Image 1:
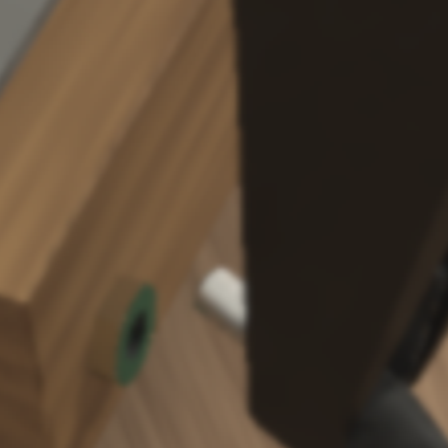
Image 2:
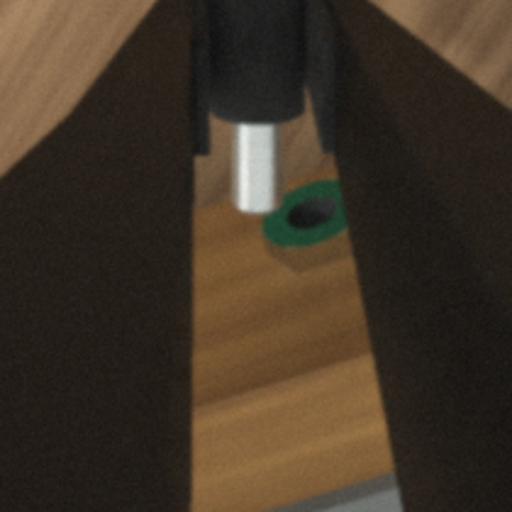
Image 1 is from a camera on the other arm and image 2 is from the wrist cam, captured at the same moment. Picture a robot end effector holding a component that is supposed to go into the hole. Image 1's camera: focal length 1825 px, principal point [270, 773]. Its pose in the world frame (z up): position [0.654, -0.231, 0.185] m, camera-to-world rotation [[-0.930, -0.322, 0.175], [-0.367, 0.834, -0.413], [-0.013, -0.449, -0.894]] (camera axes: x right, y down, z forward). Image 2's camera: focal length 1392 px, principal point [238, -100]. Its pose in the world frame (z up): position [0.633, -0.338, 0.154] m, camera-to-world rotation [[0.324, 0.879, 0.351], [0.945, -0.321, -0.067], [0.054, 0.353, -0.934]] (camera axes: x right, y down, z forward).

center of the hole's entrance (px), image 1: [136, 335]
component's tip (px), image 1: [204, 284]
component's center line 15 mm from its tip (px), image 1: [307, 367]
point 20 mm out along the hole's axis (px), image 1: [301, 386]
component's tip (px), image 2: [258, 208]
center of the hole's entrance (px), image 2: [312, 212]
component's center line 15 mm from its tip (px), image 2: [257, 71]
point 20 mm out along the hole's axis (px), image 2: [254, 61]
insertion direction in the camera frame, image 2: [0.32, 0.88, 0.35]
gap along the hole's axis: 6.8 mm
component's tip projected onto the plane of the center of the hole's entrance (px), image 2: [278, 259]
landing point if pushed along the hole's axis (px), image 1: [147, 267]
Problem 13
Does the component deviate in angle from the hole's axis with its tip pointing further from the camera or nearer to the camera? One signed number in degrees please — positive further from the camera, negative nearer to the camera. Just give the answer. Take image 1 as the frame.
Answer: +4
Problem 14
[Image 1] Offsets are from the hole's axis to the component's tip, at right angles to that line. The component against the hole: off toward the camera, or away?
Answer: toward the camera
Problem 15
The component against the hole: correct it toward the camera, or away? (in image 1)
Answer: away
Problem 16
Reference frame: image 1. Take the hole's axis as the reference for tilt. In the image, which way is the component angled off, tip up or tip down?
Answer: Tip up
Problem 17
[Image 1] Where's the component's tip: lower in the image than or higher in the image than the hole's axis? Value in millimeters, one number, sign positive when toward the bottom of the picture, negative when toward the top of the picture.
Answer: -7.5
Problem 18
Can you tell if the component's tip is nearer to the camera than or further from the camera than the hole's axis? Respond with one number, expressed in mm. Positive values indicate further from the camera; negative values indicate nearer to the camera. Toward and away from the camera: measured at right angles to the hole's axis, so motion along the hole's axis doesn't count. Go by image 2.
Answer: -5.8
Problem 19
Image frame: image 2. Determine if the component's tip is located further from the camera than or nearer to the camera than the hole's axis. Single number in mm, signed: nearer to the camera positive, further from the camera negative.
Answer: +5.8
